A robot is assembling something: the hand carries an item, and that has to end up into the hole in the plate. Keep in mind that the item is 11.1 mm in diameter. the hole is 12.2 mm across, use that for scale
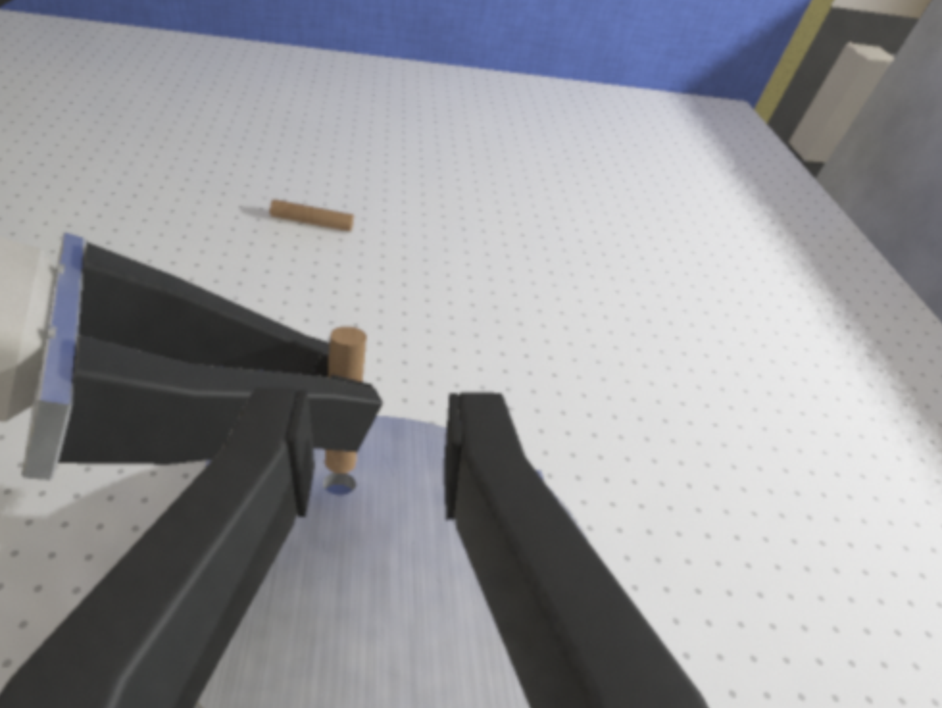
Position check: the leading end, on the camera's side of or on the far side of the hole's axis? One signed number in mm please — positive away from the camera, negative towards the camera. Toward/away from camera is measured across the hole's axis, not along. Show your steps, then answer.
Leading end at (340, 462), hole at (339, 483)
Gap along the axis ≈ 10.0 mm
Pushed straight in, it lands at (338, 483)
Its miss has a component of 0.2 px towards the camera
Scale that way ≈ 1.92 px/mm
Offset = 0.2 / 1.92 = 0.1 mm
Final answer: -0.1
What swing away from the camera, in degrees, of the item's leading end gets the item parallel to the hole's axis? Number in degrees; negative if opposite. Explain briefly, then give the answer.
Leading end at (340, 462)
50 mm back along its center line: (348, 339)
If it were straight, that would be at (348, 339)
The difference has a component of 0.3 px towards the camera
At about 1.69 px/mm, that's 0.3 / 1.69 = 0.2 mm
Its rear end leans asin(0.2 / 50) = 0° that way
Final answer: 0
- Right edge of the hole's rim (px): (356, 484)
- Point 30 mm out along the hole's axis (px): (344, 417)
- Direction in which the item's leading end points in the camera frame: [-0.11, 0.78, 0.61]
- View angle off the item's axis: 48°
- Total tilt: 0°
